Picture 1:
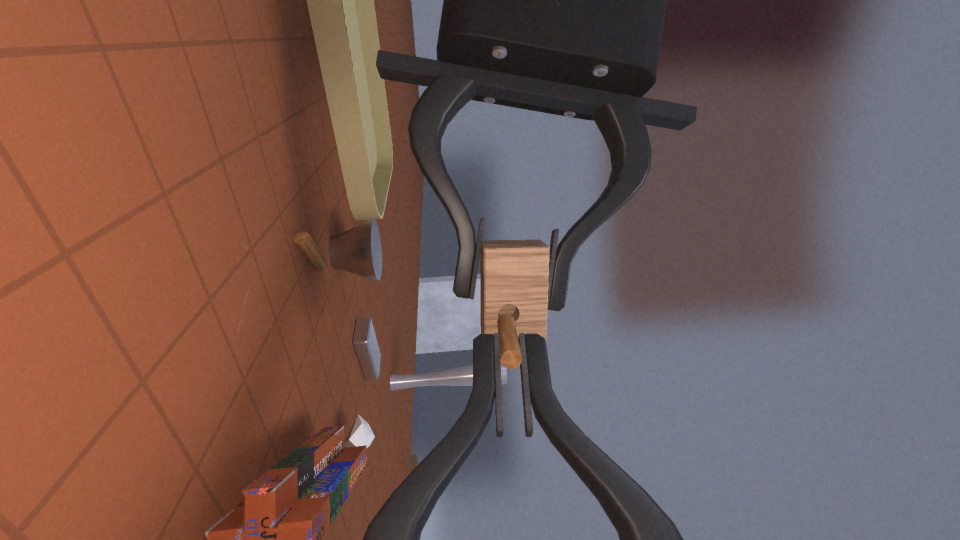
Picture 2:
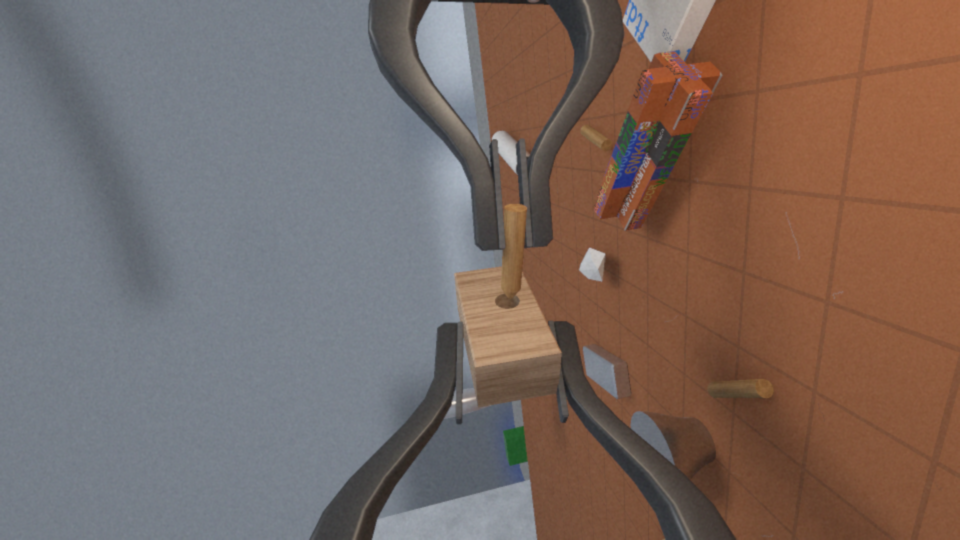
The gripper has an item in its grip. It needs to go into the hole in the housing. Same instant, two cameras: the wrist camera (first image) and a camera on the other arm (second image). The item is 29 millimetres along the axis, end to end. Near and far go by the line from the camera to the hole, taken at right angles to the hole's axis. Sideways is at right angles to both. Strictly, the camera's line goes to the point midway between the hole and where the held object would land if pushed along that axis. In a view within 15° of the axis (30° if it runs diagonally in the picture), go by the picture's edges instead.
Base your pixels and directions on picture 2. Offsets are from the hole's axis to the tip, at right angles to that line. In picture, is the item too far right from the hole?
Yes

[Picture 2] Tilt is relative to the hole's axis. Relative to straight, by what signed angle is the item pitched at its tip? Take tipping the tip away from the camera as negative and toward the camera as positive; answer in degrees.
+4°

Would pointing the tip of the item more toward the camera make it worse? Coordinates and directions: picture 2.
Yes

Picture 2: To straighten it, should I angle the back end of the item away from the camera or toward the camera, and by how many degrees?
Toward the camera, 4 degrees

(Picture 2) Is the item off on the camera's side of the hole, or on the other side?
the other side

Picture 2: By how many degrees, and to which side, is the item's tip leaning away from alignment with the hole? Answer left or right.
3 degrees, left

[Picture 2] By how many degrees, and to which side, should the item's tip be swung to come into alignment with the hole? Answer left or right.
3 degrees, right

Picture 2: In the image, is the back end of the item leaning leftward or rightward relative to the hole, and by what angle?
Rightward, 3°
